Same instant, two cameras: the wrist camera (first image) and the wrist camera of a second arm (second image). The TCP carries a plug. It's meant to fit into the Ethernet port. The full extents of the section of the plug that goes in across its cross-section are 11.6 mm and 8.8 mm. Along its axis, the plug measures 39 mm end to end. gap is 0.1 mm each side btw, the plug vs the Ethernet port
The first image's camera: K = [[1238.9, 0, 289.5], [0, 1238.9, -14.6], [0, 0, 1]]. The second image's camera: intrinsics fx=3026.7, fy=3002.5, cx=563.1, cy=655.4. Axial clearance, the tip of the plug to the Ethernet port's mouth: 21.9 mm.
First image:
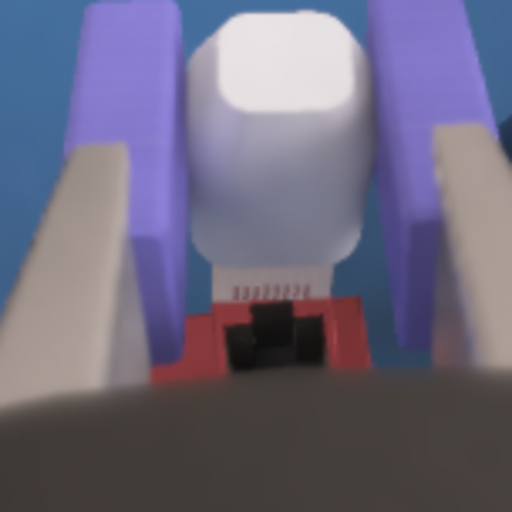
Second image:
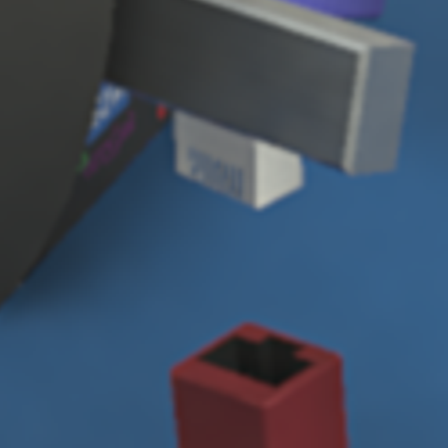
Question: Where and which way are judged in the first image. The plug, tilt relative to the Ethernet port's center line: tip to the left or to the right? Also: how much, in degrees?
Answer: 4 degrees left

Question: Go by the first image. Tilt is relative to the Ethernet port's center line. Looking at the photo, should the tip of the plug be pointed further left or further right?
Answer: It should be pointed further right.
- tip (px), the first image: (269, 270)
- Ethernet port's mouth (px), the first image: (276, 347)
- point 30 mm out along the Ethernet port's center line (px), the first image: (266, 235)
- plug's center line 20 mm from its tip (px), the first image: (276, 175)
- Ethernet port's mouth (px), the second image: (255, 361)
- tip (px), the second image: (239, 180)
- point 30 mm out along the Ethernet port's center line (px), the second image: (233, 110)
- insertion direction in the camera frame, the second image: [0.02, 0.82, 0.58]
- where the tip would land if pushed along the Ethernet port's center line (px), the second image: (255, 361)
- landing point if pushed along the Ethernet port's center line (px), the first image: (276, 347)
